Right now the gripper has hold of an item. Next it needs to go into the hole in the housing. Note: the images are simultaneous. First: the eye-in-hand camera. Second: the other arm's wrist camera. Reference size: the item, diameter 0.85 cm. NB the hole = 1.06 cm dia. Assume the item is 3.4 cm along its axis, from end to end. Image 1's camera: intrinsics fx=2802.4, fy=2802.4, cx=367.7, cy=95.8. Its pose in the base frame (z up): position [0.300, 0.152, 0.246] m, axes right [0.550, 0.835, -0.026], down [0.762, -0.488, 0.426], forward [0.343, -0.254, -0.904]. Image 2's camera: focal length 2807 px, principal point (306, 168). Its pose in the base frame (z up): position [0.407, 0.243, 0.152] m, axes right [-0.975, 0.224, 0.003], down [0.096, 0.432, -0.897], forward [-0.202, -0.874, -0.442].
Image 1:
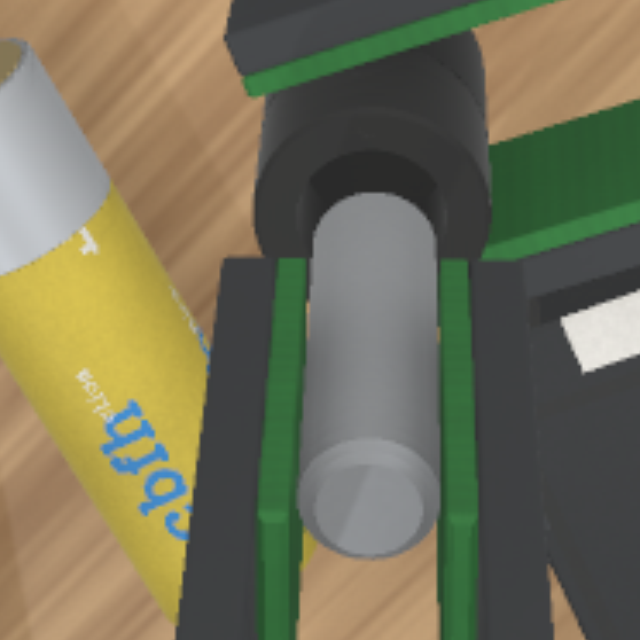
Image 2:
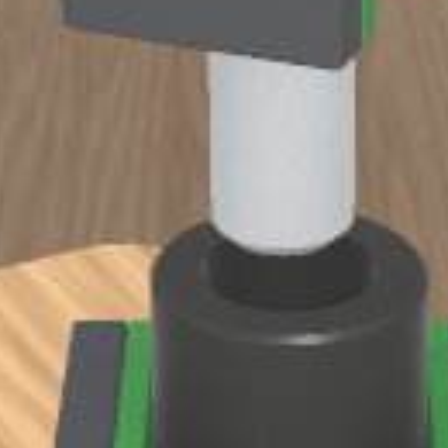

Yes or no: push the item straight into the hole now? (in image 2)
Yes. It's lined up and straight, so guide it straight in.
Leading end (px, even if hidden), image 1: (374, 239)
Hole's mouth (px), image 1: (371, 217)
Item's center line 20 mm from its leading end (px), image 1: (371, 389)
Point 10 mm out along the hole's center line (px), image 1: (369, 287)
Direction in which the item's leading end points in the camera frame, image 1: [0.01, -0.42, 0.91]
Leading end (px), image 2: (282, 230)
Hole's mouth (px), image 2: (289, 268)
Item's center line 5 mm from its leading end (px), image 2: (282, 155)
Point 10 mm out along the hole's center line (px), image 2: (289, 118)
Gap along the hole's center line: 0.003 m
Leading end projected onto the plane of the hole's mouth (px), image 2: (282, 269)
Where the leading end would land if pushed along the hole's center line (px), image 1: (375, 222)
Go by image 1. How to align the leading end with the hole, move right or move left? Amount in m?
0.000 m
